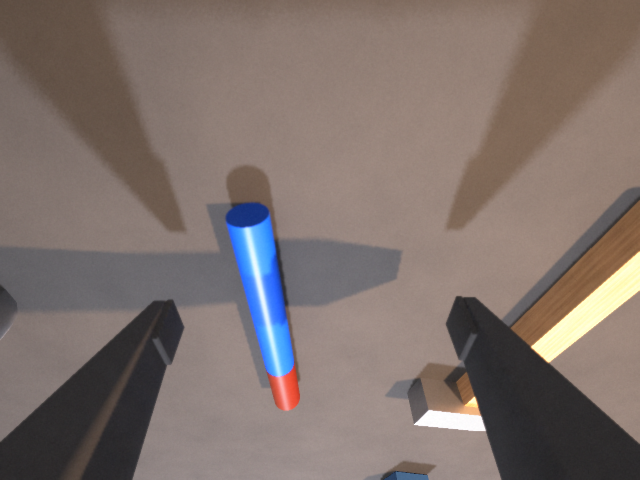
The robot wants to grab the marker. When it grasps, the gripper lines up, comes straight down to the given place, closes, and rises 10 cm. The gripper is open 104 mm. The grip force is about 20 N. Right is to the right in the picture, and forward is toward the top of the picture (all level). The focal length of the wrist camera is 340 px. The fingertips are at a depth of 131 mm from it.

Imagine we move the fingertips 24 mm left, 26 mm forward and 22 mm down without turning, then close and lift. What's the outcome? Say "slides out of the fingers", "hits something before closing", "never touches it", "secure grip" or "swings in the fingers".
secure grip
